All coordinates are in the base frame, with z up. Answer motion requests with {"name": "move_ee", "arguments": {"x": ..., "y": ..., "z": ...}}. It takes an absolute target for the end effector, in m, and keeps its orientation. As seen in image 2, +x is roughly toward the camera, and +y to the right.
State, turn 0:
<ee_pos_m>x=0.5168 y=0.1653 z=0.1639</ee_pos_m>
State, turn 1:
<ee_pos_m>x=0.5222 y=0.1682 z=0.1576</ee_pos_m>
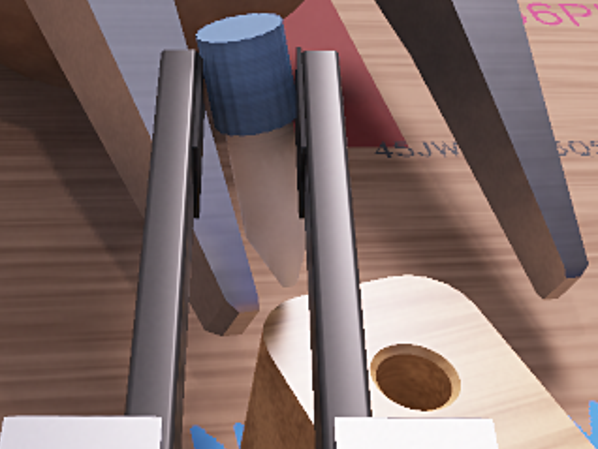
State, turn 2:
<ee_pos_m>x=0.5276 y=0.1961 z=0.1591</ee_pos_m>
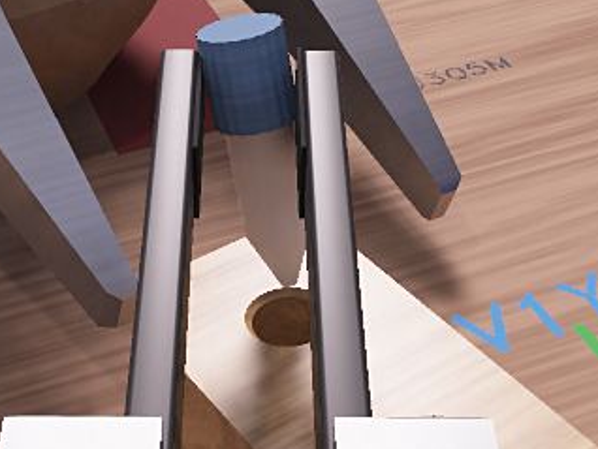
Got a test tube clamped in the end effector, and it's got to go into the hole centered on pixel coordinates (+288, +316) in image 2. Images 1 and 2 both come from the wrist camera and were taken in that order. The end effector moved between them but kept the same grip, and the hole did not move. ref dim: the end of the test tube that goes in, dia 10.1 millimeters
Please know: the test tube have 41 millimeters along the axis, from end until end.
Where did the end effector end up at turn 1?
x=0.5222 y=0.1682 z=0.1576

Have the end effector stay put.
{"name": "move_ee", "arguments": {"x": 0.5276, "y": 0.1961, "z": 0.1591}}
